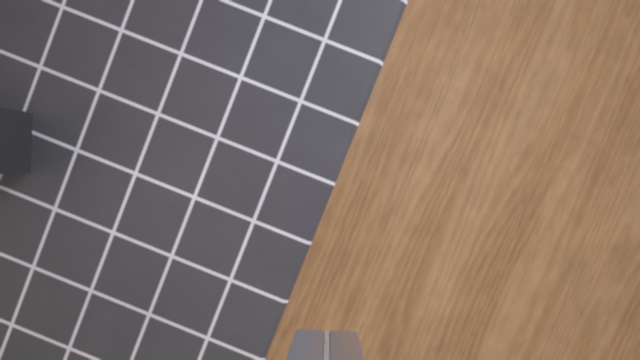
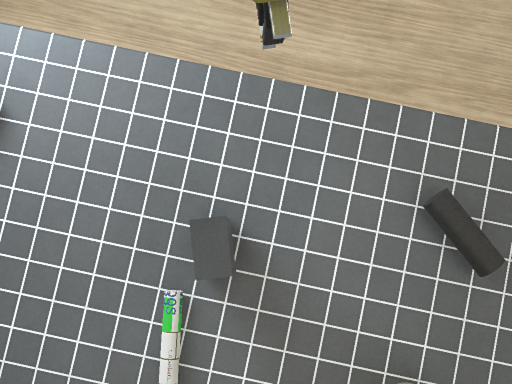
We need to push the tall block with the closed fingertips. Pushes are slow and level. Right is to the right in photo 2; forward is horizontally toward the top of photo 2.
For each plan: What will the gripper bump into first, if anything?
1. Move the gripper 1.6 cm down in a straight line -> Nothing
